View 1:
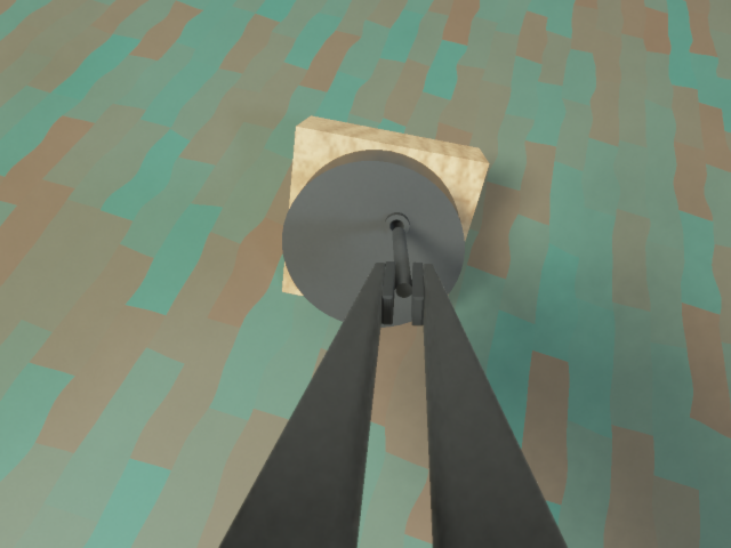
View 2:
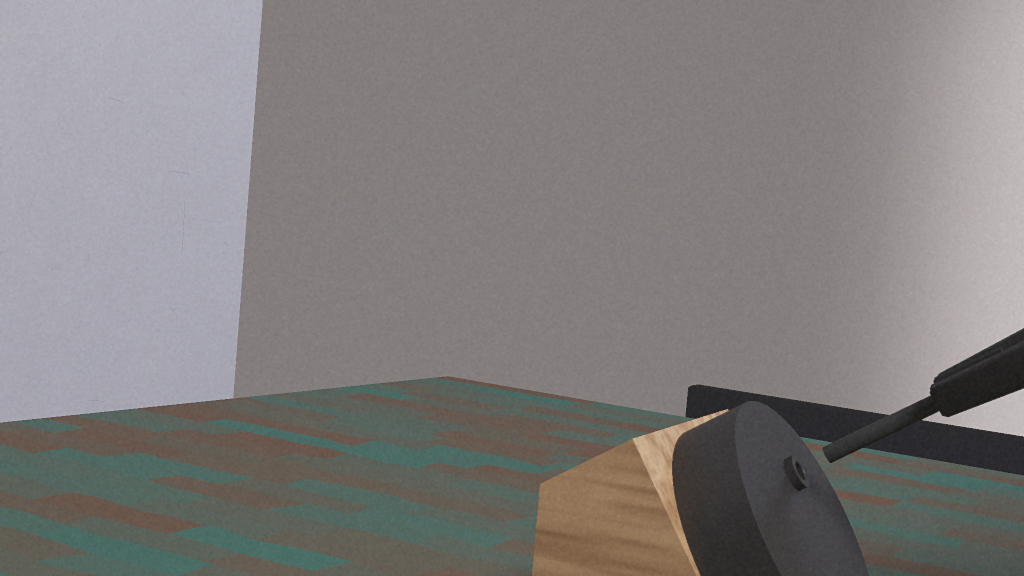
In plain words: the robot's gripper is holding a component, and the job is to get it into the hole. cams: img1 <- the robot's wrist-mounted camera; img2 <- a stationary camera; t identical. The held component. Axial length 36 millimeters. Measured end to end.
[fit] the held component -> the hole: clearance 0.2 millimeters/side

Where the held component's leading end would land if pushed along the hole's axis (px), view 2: (800, 467)
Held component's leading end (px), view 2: (826, 455)
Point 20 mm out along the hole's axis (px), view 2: (876, 435)
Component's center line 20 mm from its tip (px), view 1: (401, 261)
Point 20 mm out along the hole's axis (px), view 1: (394, 252)
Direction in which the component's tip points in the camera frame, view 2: [-0.82, 0.46, 0.34]
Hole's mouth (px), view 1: (396, 226)
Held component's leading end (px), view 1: (398, 233)
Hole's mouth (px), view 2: (800, 470)
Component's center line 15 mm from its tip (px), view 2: (884, 427)
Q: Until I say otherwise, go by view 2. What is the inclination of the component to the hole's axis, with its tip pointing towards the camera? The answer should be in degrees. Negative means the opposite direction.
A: 3
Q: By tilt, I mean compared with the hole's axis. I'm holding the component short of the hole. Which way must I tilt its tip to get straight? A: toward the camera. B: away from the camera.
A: B
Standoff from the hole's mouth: 7.1 mm
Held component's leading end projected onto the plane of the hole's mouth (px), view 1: (399, 224)
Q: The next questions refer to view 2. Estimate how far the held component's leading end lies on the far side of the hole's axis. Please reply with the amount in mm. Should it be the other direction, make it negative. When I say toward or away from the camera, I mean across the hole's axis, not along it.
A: 0.7
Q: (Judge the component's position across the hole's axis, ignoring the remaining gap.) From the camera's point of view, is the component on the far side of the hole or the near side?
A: The far side
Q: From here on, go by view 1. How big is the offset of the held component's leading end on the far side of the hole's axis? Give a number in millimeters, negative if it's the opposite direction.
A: -0.7
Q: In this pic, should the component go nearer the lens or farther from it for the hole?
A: Farther
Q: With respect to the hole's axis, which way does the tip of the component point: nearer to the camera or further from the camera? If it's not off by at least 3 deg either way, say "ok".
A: ok
